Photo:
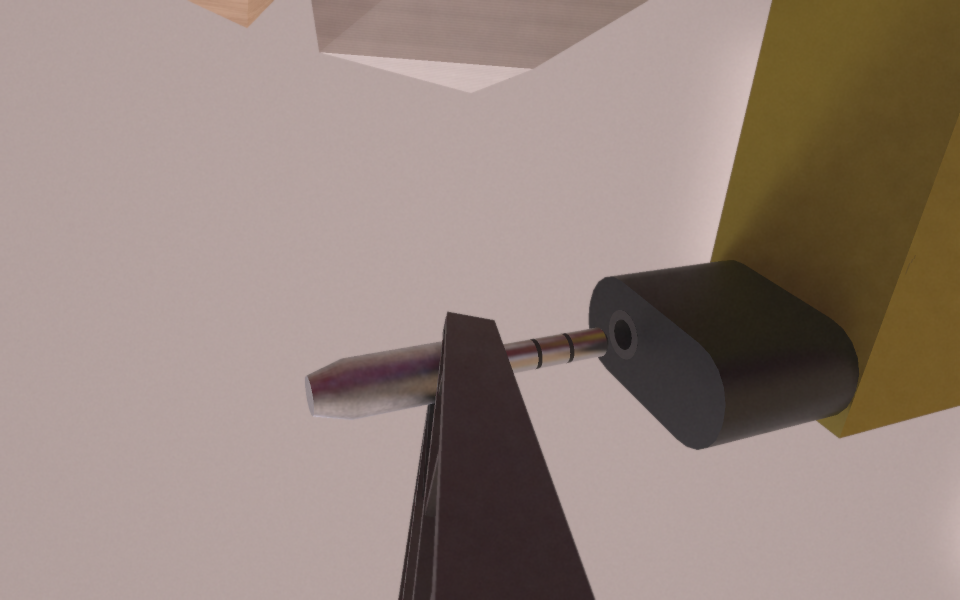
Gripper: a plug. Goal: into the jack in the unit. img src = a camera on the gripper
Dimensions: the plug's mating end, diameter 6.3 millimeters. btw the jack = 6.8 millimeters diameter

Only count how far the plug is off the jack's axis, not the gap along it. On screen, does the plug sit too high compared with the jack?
No

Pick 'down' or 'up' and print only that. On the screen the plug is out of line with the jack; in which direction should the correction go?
up

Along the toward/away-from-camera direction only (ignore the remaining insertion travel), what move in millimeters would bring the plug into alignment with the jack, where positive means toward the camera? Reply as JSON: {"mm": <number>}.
{"mm": -1}

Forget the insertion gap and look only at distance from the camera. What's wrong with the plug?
Too close to the camera.

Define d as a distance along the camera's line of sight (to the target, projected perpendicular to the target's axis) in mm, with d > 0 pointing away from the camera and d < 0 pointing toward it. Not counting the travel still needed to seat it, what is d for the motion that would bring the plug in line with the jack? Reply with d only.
1
